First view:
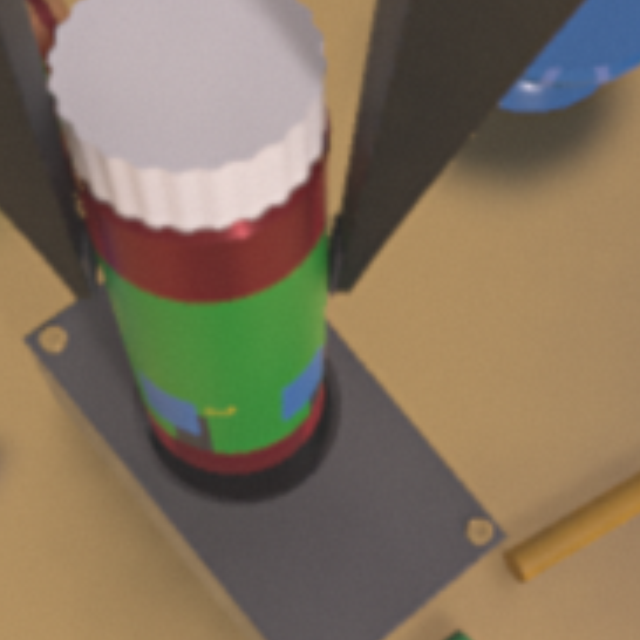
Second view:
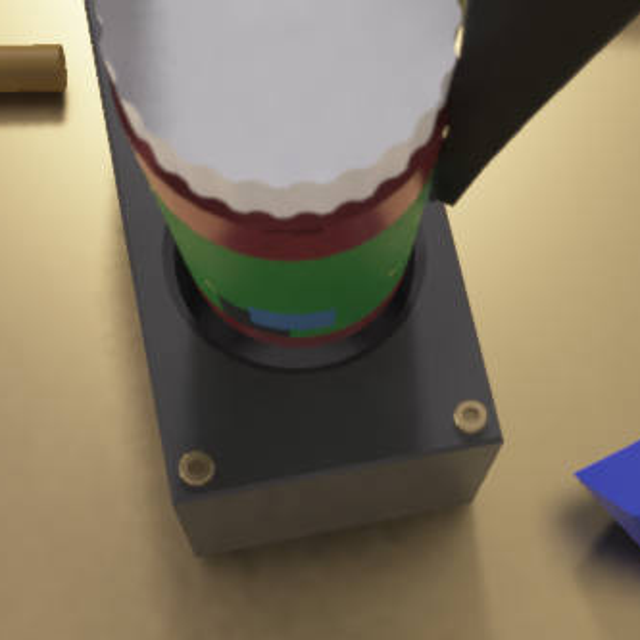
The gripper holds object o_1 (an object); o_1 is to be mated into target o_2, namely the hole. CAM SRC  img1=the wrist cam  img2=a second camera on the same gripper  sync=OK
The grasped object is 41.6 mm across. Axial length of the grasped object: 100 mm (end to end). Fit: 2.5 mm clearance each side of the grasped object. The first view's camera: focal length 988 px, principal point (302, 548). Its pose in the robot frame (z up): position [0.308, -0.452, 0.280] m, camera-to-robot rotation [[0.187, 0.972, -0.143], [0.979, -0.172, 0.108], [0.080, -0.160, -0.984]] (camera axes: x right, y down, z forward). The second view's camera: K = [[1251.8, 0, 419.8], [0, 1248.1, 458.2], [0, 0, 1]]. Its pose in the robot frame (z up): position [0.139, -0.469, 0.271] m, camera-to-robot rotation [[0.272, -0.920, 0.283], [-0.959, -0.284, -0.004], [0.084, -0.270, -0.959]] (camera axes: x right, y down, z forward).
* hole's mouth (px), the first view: (237, 403)
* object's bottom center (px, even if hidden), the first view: (235, 396)
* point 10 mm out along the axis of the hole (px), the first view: (238, 390)
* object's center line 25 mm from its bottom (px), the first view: (227, 340)
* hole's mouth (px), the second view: (295, 250)
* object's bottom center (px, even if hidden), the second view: (298, 240)
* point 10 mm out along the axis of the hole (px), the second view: (294, 227)
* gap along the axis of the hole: 5.3 mm
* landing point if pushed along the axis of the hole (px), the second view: (298, 252)
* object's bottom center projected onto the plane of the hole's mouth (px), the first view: (235, 403)
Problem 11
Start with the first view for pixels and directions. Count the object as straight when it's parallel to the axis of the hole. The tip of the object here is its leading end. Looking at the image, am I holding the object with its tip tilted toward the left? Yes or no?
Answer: No
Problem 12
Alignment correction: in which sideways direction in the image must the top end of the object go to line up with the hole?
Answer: Right
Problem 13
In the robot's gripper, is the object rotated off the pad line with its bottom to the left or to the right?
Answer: right
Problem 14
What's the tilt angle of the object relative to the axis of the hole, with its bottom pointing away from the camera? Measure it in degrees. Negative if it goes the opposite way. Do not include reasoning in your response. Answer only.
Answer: -10
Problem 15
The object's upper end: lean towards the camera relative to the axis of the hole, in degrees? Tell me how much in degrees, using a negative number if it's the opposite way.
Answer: -10
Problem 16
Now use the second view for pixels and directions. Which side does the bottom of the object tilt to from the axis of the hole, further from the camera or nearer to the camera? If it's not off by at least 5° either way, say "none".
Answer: further
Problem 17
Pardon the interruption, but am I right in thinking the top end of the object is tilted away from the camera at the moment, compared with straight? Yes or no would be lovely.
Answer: No
